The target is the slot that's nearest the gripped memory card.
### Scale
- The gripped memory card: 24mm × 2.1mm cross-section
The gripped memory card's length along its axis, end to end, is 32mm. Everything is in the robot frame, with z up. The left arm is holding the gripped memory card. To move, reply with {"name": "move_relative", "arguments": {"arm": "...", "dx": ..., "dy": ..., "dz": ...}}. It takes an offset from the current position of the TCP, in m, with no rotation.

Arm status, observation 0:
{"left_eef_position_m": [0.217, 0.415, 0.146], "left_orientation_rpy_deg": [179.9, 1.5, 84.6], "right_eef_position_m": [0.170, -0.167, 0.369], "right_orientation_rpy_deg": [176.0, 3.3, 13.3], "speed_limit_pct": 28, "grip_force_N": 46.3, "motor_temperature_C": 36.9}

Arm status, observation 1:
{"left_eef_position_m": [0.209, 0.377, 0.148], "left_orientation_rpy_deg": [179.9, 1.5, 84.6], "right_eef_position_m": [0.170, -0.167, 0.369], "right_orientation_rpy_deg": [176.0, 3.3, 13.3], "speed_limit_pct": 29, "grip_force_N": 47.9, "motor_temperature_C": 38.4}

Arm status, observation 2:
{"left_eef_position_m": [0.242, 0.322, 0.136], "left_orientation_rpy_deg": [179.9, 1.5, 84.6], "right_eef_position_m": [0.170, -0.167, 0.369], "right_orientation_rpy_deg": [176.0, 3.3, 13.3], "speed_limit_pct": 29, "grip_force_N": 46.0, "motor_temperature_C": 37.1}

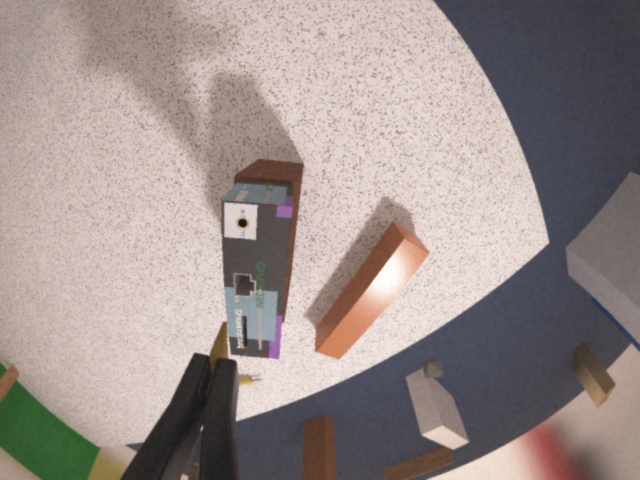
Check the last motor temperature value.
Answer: 37.1 C
